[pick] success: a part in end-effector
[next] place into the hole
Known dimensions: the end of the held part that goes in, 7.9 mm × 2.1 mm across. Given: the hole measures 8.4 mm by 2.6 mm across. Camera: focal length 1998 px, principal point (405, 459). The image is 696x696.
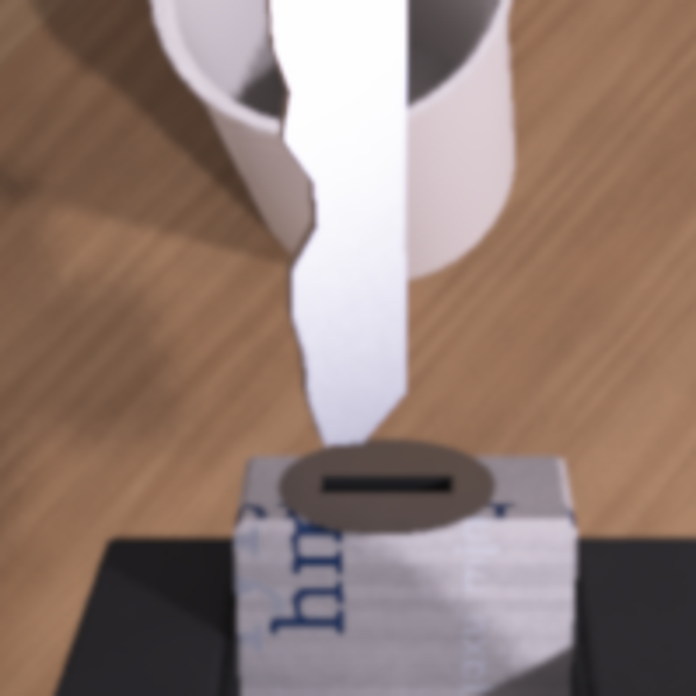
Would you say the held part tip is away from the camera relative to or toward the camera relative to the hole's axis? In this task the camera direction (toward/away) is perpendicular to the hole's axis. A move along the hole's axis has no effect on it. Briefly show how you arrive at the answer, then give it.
Tip at (340, 439), hole at (387, 485)
Gap along the axis ≈ 3.9 mm
Pushed straight in, it lands at (341, 494)
Its miss has a component of 9.2 px toward the camera
Scale that way ≈ 7.0 px/mm
Offset = 9.2 / 7.0 = 1.3 mm
=> toward

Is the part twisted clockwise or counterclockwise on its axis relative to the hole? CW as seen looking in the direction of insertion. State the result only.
counterclockwise

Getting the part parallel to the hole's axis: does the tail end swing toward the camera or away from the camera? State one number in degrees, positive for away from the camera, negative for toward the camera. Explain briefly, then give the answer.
If it were straight, the part would be seen about 65° from end-on
It's seen about 73° from end-on
Its tail end leans 73 - 65 = 8° away from the camera, so its tip points toward the camera
=> -8
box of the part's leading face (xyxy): [317, 432, 362, 445]
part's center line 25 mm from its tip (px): (334, 31)
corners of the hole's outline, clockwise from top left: (321, 476), (452, 476), (453, 494), (320, 494)
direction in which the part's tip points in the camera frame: [0.00, 0.95, 0.30]
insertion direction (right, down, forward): [0.00, 0.90, 0.43]
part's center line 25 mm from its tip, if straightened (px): (334, 41)
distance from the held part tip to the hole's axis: 3.2 mm
